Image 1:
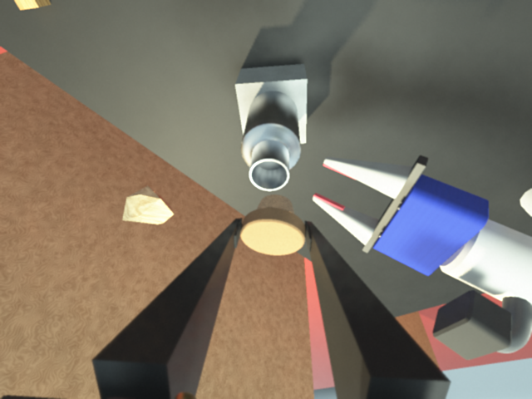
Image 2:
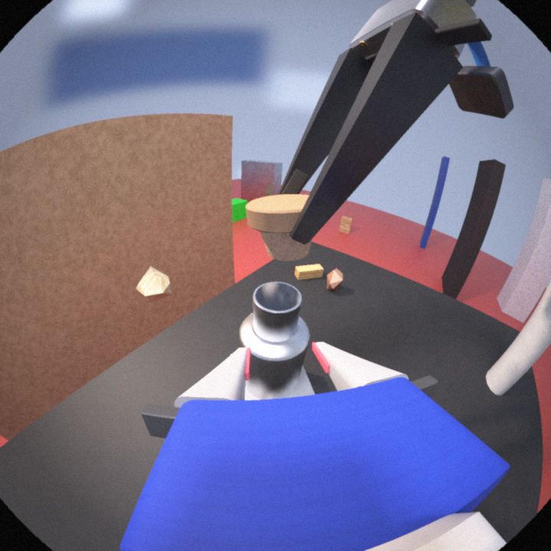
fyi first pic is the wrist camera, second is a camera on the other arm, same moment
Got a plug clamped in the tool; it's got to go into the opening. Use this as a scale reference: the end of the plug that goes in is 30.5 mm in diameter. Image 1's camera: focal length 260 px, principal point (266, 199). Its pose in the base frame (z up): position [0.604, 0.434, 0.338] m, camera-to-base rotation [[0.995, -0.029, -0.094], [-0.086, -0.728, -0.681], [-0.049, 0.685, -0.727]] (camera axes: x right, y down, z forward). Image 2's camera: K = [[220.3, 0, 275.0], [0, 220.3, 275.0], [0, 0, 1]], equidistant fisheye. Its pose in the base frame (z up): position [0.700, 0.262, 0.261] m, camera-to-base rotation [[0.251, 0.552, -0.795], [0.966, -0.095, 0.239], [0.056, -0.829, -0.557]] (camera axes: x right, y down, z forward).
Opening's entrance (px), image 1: (269, 175)
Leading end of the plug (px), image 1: (276, 205)
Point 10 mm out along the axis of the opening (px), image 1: (268, 183)
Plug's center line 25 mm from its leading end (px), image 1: (272, 233)
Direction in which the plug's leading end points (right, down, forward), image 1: [0.12, -0.76, 0.64]
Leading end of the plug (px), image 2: (288, 251)
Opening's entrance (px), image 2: (277, 295)
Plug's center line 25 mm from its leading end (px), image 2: (286, 209)
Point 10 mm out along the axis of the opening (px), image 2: (278, 284)
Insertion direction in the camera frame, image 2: [-0.06, 0.83, 0.56]
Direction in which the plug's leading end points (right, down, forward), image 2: [0.06, 0.86, 0.51]
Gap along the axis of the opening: 38.0 mm
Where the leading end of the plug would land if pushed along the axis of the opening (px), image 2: (283, 301)
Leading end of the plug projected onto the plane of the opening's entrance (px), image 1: (277, 173)

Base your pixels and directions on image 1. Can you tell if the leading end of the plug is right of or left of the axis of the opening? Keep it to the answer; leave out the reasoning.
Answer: Right

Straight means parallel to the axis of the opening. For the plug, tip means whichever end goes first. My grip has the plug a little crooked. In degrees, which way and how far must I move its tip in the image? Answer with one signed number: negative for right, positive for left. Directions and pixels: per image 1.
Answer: 3.9°

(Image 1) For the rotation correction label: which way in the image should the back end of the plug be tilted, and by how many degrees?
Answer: Right, 3.9°

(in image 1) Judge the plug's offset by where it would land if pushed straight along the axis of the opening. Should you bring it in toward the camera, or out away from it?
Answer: Out away from it

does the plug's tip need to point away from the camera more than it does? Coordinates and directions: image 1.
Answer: yes
